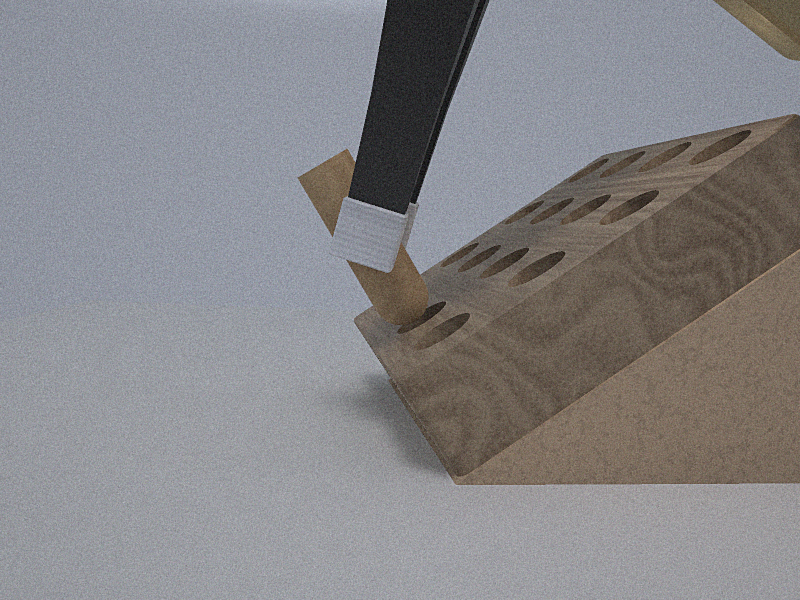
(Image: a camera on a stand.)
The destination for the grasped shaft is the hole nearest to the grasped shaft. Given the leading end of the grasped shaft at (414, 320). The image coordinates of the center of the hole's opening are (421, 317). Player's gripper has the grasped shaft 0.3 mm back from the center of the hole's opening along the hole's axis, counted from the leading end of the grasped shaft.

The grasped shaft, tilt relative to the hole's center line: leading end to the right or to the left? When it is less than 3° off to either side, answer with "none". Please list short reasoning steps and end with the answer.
Leading end at (414, 320)
50 mm back along its center line: (337, 189)
If it were straight, that would be at (332, 192)
The difference has a component of 6.1 px to the right
At about 3.11 px/mm, that's 6.1 / 3.11 = 2.0 mm
Its rear end leans asin(2.0 / 50) = 2° that way, so its leading end points to the left
=> none
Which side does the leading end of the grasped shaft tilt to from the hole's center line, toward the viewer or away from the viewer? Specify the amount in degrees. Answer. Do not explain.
Away, 2°
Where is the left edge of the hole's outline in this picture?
(397, 332)
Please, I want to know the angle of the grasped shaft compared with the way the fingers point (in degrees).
46°
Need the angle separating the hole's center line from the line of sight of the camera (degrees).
79°
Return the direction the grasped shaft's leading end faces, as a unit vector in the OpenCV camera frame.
[0.50, 0.85, 0.18]
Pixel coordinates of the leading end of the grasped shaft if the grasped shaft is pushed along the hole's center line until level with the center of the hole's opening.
(414, 321)
